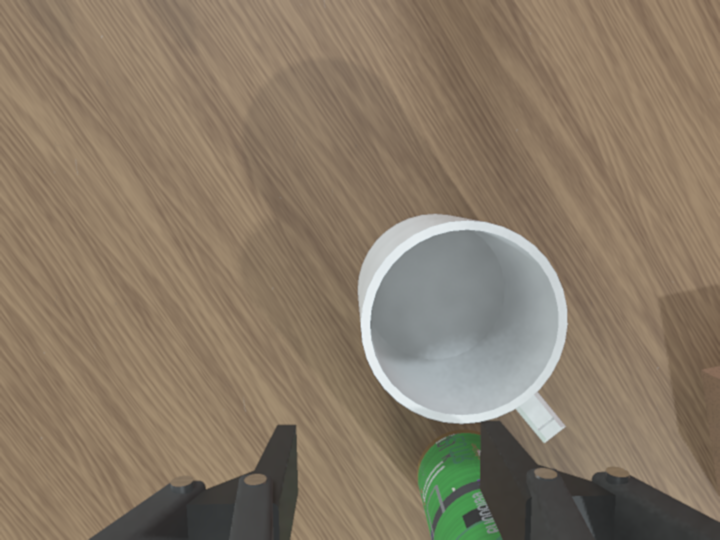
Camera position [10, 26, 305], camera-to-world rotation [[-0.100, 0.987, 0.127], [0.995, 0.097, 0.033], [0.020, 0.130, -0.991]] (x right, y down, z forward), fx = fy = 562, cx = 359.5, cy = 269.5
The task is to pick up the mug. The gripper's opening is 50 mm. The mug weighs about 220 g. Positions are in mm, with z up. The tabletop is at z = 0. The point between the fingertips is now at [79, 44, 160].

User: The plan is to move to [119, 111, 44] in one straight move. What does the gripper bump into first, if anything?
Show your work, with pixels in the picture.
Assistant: Path of the gripper's tip: [389, 457] to [499, 437]
Height above the table: 160 mm to 44 mm
After 106 mm, a finger hits the mug at [541, 418].
Answer: The mug
